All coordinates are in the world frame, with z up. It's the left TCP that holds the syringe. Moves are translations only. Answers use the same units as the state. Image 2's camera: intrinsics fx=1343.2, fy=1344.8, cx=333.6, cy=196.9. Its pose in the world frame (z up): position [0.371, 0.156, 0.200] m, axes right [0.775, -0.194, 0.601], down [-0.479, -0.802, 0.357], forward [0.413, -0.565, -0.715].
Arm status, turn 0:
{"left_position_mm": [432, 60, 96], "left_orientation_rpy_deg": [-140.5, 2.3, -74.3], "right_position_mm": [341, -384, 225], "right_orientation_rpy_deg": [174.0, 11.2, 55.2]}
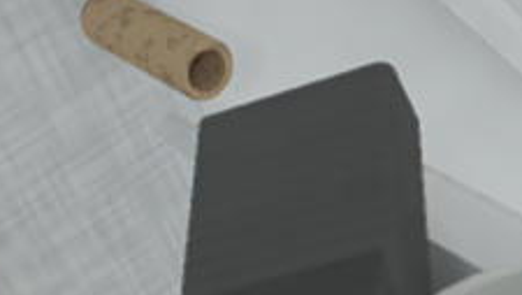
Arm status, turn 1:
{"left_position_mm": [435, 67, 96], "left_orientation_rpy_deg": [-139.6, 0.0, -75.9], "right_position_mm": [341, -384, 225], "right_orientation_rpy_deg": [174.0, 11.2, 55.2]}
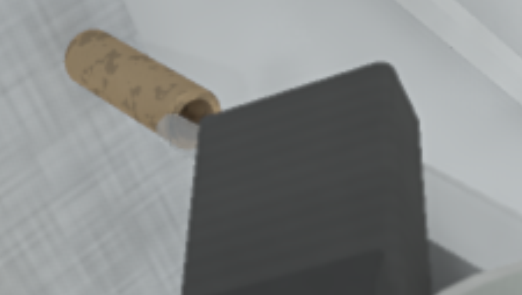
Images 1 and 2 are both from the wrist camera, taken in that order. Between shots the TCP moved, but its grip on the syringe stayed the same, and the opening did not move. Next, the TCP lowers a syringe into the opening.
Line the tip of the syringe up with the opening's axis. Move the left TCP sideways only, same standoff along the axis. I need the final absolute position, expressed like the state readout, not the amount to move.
[439, 66, 96]
